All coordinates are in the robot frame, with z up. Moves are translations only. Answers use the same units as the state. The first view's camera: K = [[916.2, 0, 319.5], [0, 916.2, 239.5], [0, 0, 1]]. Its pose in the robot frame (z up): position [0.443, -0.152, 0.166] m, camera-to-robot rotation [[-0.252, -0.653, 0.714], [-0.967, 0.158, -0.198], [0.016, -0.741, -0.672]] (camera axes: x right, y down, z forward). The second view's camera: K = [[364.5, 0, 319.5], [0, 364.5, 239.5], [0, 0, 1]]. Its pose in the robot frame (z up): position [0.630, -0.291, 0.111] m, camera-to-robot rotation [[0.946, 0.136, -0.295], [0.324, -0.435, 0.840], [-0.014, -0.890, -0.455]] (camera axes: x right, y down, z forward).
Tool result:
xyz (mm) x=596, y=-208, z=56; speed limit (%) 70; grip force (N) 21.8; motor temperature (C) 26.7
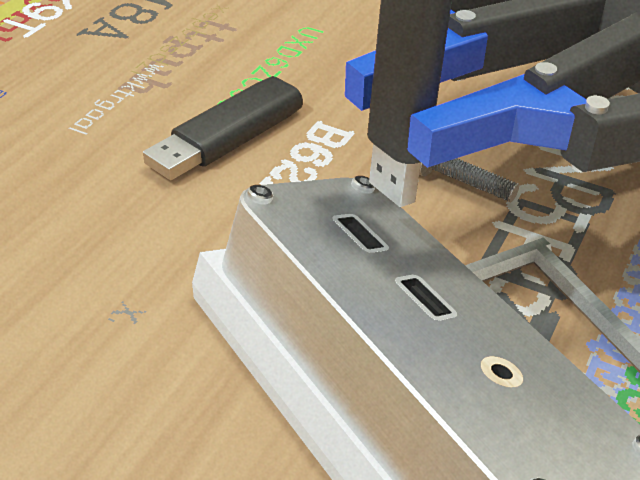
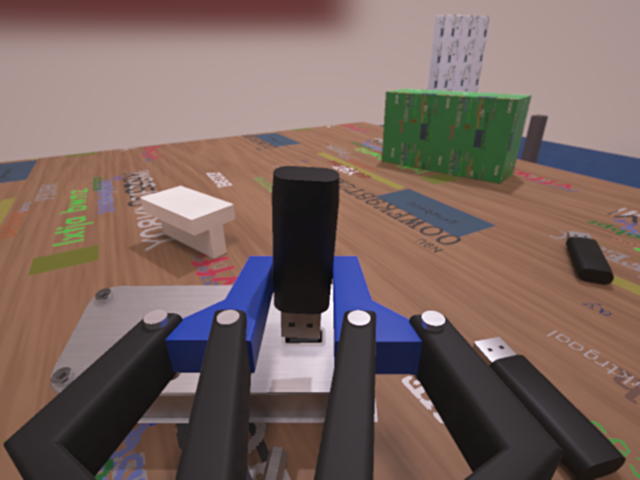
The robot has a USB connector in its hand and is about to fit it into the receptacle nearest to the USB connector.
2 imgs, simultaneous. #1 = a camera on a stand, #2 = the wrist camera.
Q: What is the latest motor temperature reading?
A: 26.7 C
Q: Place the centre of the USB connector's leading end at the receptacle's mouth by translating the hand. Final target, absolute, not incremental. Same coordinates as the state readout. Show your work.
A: Now at x=596, y=-208, z=56
Move by x=-2, y=8, z=-9
x: 596 - 2 = 594
y: -208 + 8 = -200
z: 56 - 9 = 47
Answer: x=594, y=-200, z=47
